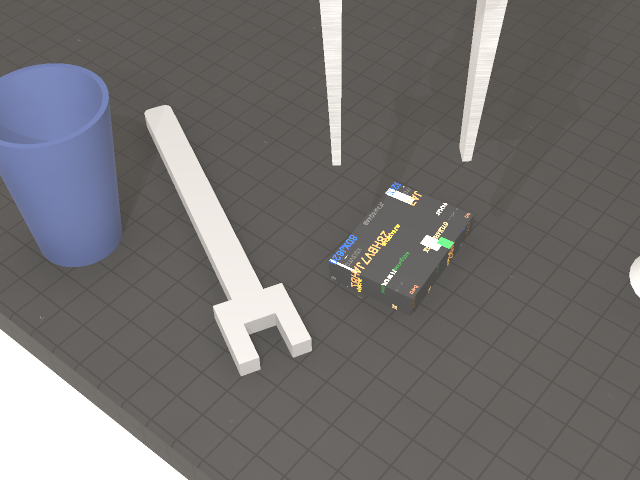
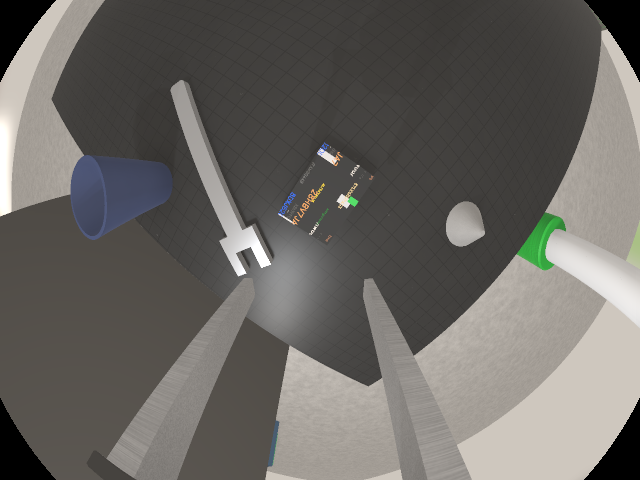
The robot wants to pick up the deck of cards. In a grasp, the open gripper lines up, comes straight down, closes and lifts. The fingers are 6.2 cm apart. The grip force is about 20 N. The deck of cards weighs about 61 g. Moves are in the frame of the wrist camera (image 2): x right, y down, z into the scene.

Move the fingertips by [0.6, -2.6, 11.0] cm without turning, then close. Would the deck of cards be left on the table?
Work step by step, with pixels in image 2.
Open fingertips: [289, 240] and [349, 240]
Their height above the table: 0.5 cm
Way in: clear.
The fingers overlap it by 1.1 cm from their tips.
They meet a corner or a slope.
That's too steep for friction to hold.
Answer: Yes

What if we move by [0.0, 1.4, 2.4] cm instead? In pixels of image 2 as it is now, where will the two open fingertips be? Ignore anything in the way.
[264, 299] and [356, 300]

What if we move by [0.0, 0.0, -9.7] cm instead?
[120, 379] and [473, 405]

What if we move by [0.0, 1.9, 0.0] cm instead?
[255, 317] and [362, 318]

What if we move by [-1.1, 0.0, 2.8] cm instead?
[250, 277] and [339, 279]

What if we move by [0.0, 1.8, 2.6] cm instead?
[265, 304] and [355, 305]

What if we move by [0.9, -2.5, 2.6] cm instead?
[277, 242] and [370, 242]

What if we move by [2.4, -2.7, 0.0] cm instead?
[294, 238] and [404, 238]

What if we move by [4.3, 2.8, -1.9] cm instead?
[331, 348] and [443, 338]
